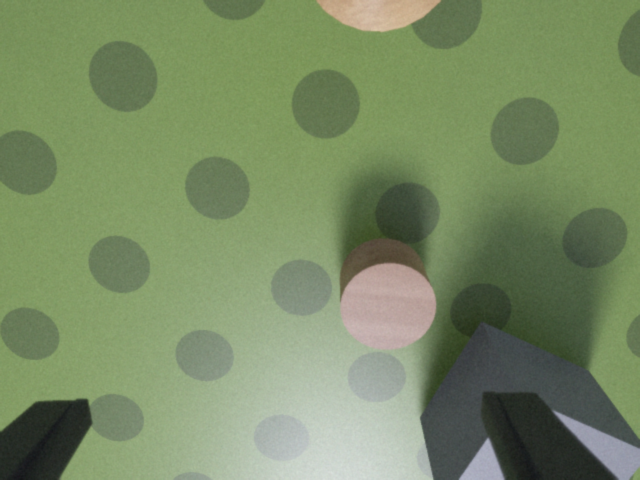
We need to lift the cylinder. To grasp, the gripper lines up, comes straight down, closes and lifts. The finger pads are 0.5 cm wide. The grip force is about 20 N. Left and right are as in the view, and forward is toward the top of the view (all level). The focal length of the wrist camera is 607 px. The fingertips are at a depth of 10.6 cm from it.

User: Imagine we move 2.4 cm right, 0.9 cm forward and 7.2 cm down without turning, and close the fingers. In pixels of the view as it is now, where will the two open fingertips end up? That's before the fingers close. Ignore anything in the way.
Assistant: [268, 229] and [511, 223]

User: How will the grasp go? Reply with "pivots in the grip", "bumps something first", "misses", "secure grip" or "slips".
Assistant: misses
